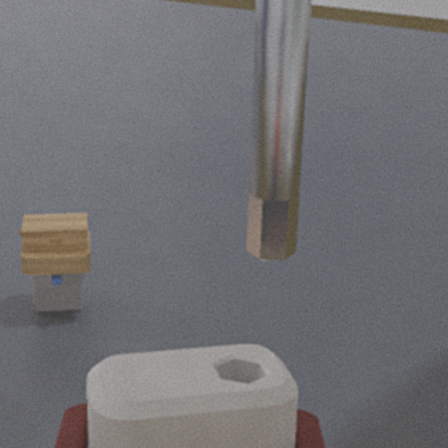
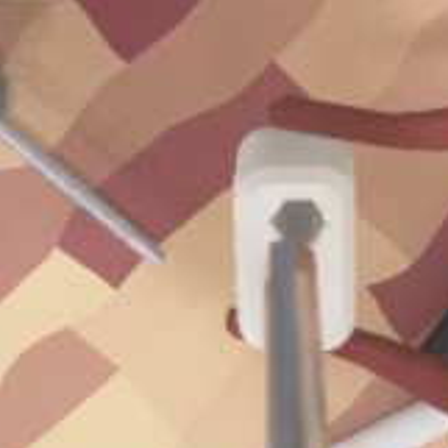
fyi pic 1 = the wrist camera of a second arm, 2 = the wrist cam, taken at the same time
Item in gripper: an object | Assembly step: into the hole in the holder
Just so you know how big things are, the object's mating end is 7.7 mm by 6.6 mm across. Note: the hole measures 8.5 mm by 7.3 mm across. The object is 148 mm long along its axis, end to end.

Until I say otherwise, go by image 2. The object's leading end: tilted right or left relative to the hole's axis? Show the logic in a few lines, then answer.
Leading end at [289, 257]
30 mm back along its center line: [294, 375]
If it were straight, that would be at [287, 375]
The difference has a component of 6.6 px right
At about 7.96 px/mm, that's 6.6 / 7.96 = 0.8 mm
Its tail end leans asin(0.8 / 30) = 2° that way, so its leading end points left
Final answer: Left
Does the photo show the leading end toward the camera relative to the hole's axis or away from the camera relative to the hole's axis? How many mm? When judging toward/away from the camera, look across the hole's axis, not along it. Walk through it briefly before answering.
Image 2: leading end at [289, 257], hole at [299, 223]
Image 1: leading end at [271, 254], hole at [240, 368]
Let g be the gap along the axis, d the offset away from image 2's camera, and s the offset to the right in image 2
s ≈ -1.3 mm
In image 2 it looks 4.8 mm out along the axis: 0.47 g + 0.88 d = 4.8
In image 1 it looks 17.6 mm out along the axis: 0.87 g - 0.12 d - 0.47 s = 17.6
Solving: g = 18.9 mm, d = -4.6 mm
Final answer: 4.6 mm toward
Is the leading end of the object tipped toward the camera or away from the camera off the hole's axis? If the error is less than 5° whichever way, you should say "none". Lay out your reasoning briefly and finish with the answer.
Leading end at [289, 257]
30 mm back along its center line: [294, 375]
If it were straight, that would be at [287, 375]
The difference has a component of 0.8 px away from the camera
At about 6.66 px/mm, that's 0.8 / 6.66 = 0.1 mm
Its tail end leans asin(0.1 / 30) = 0° that way
Final answer: none
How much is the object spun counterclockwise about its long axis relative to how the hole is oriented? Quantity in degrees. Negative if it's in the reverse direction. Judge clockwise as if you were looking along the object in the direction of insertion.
16
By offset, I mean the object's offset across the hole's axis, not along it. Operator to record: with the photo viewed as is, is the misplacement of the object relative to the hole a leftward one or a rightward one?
Leftward
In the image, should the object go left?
No
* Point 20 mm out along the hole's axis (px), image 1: [244, 251]
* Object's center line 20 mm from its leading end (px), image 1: [277, 128]
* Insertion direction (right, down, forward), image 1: [-0.01, 0.96, 0.29]
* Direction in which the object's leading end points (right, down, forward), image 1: [-0.01, 0.95, 0.32]
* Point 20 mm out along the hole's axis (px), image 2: [298, 290]
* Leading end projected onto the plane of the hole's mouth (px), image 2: [290, 195]
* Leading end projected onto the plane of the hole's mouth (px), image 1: [266, 362]
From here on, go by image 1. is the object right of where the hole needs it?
yes
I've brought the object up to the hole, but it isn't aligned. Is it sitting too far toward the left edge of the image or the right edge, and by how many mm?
The right edge, 4.1 mm
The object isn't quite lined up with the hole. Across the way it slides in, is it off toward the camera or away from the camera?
away
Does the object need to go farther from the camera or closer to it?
Closer to the camera, by 2.5 mm.
